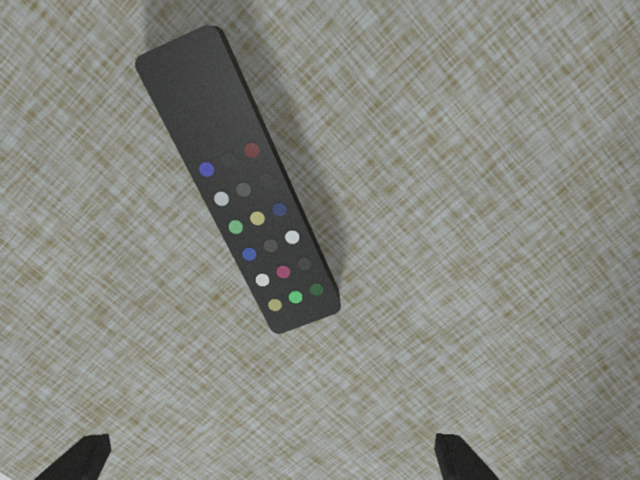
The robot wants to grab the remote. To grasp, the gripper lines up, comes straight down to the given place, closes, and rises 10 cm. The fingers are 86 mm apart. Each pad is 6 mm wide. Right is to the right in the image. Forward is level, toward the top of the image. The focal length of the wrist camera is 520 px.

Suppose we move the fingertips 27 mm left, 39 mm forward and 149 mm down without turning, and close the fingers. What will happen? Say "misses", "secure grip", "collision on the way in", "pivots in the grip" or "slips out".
secure grip

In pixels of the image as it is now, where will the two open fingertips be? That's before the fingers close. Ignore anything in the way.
[153, 166] and [324, 167]
